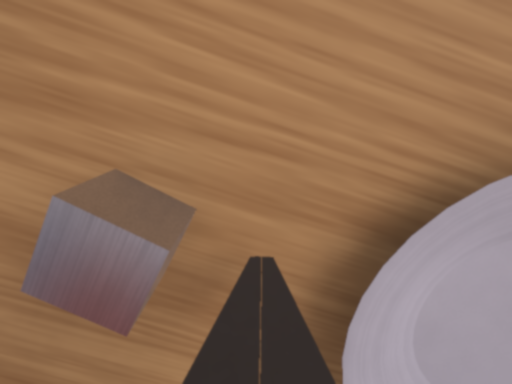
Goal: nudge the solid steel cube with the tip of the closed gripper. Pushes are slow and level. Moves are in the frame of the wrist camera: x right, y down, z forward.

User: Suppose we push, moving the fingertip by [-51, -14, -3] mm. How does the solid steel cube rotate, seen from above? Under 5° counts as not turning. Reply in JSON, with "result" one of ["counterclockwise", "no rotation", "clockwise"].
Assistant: {"result": "counterclockwise"}
